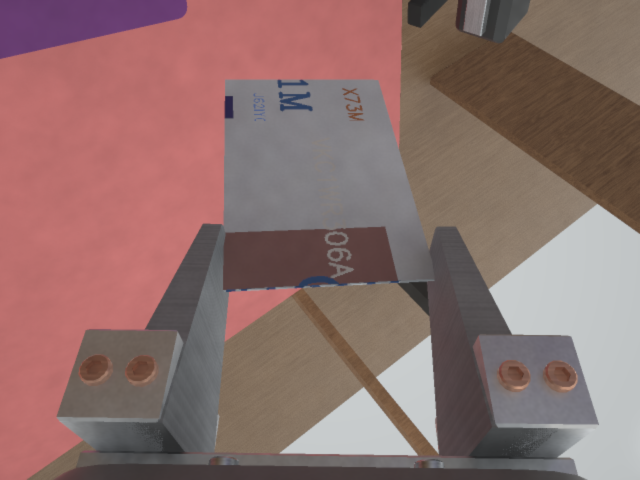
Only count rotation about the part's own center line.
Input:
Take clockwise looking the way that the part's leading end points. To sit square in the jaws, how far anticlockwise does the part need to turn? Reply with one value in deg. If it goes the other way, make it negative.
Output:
5
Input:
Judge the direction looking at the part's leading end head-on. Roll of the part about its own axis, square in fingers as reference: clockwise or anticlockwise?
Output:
anticlockwise
